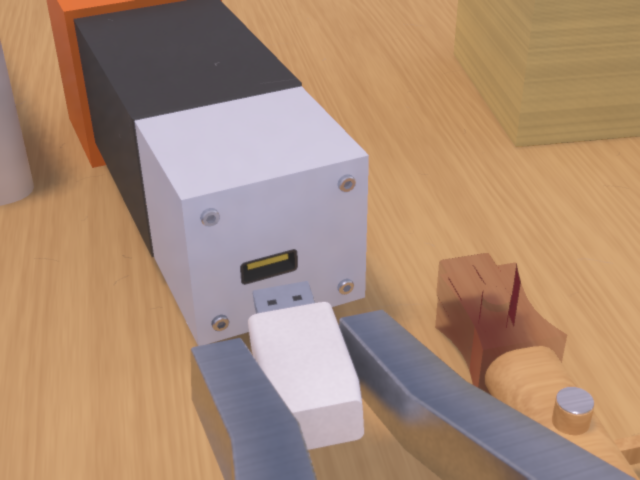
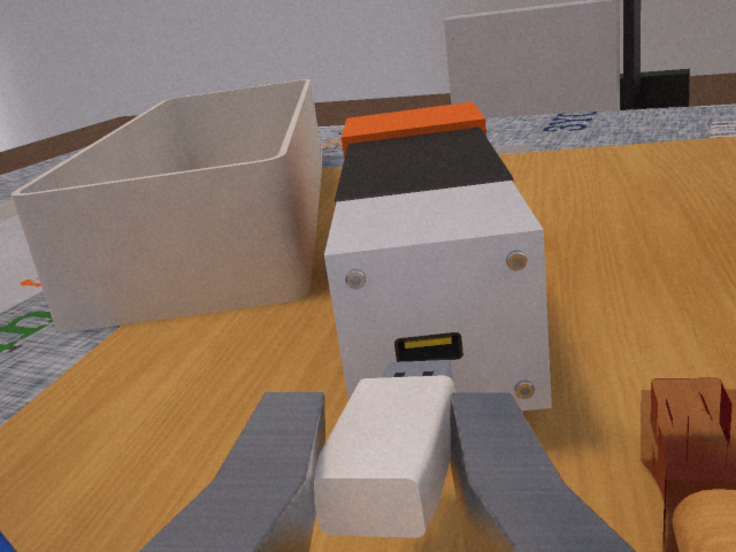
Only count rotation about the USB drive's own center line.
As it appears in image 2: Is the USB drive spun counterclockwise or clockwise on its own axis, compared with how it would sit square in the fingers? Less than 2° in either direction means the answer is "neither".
Counterclockwise

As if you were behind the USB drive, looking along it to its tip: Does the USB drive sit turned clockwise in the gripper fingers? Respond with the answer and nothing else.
No

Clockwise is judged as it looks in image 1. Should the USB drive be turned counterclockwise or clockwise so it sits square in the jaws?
Clockwise

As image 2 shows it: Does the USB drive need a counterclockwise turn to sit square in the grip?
No
